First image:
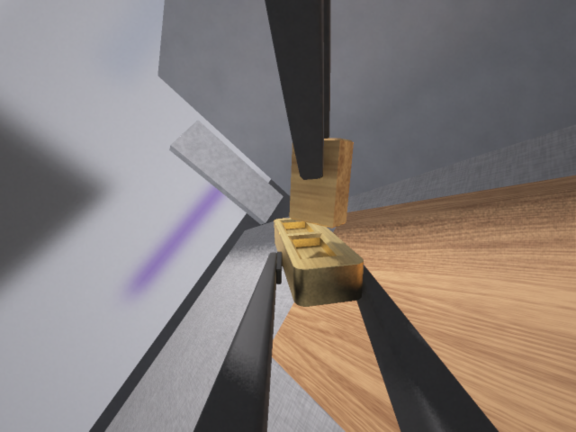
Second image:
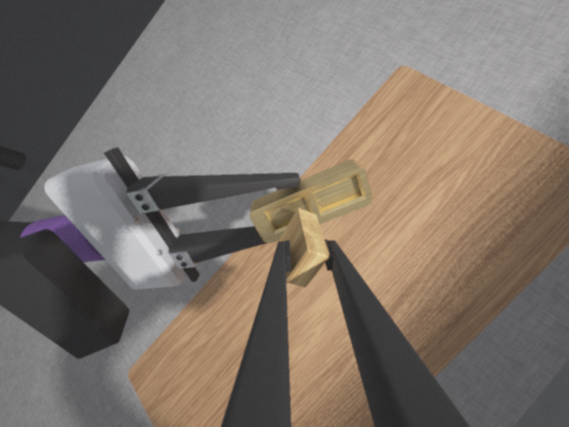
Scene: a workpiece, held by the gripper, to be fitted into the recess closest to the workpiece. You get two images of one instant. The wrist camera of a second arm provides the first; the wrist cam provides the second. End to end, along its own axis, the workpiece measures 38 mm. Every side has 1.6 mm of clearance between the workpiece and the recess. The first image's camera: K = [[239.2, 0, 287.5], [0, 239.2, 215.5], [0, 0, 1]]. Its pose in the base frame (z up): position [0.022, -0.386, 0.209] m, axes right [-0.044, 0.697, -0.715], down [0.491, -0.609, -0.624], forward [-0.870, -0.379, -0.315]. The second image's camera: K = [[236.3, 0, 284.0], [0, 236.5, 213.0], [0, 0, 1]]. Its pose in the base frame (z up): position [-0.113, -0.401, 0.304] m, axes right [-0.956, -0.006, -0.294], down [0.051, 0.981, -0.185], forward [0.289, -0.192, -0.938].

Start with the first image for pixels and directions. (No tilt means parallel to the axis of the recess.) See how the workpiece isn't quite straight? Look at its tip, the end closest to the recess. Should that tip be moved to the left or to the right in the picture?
Right

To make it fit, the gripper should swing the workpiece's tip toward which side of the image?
Right

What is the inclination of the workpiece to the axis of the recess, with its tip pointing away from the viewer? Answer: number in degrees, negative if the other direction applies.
-1.0

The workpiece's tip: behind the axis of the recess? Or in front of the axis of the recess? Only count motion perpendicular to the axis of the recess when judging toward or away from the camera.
behind

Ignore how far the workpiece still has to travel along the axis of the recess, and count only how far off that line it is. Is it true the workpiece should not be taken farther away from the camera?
Yes

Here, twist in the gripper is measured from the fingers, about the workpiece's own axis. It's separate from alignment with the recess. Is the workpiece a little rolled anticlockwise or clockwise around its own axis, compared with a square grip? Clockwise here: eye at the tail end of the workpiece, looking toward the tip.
clockwise

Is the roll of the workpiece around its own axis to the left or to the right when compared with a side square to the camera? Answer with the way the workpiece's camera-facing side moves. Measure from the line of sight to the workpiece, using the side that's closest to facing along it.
left

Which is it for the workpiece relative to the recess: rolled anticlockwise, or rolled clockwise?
anticlockwise

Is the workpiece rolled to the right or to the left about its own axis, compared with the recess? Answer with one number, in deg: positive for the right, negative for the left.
40.5

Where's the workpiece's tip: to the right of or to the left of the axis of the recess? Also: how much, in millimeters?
right, 2 mm

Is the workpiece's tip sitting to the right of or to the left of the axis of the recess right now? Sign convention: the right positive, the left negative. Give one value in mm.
2

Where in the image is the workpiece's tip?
(316, 221)

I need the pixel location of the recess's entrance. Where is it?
(312, 244)

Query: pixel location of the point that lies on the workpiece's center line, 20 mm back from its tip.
(319, 179)

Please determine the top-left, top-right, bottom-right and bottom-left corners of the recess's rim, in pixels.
(291, 236), (320, 234), (338, 253), (303, 257)

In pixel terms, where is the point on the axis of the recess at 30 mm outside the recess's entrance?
(312, 180)

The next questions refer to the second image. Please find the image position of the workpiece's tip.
(297, 225)

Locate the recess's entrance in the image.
(289, 215)

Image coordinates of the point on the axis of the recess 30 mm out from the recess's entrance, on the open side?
(292, 243)

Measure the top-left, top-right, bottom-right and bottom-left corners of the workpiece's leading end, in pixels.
(298, 208), (313, 214), (296, 240), (282, 236)

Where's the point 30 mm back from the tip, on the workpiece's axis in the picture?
(304, 260)

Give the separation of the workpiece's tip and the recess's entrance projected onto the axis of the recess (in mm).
10 mm

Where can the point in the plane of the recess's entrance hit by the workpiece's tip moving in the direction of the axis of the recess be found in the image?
(296, 217)

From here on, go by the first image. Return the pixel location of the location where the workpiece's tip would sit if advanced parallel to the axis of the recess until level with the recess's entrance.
(316, 241)
